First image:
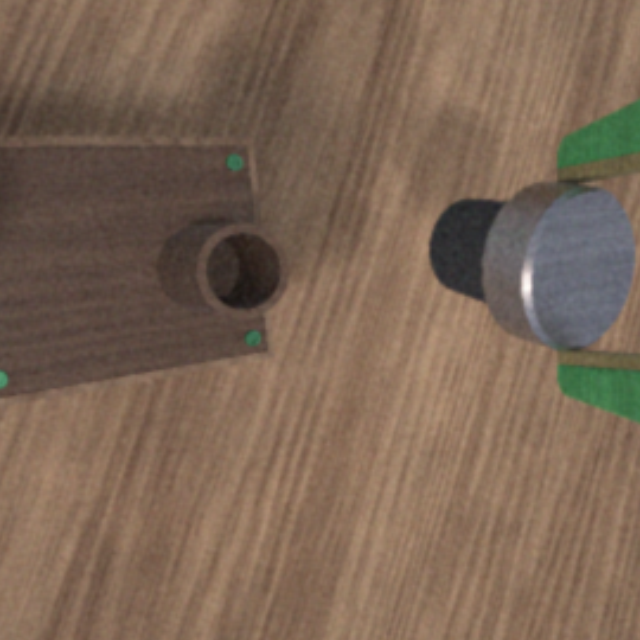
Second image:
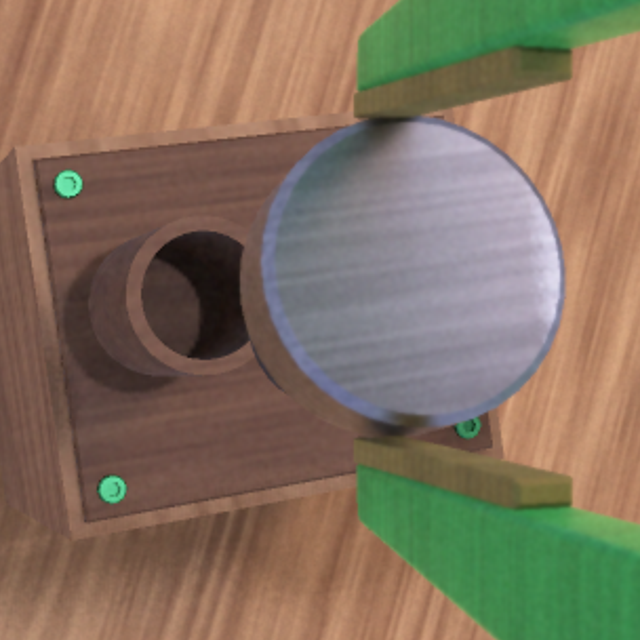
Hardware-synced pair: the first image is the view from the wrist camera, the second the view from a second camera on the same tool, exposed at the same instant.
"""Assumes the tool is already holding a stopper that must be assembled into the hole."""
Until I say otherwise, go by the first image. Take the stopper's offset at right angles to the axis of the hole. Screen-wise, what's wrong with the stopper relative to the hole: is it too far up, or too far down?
It's too far up on the screen.
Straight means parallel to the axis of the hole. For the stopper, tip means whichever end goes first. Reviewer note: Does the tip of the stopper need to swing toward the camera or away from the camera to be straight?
The tip needs to swing 4° away from the camera.
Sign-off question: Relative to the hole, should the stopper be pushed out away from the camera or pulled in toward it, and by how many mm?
In toward the camera, 9 mm
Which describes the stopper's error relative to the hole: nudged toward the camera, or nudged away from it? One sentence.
It's nudged away from the camera.
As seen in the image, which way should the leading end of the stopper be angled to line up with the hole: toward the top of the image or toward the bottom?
bottom
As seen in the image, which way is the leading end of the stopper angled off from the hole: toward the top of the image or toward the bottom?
top
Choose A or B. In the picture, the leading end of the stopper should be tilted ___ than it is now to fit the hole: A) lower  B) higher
A
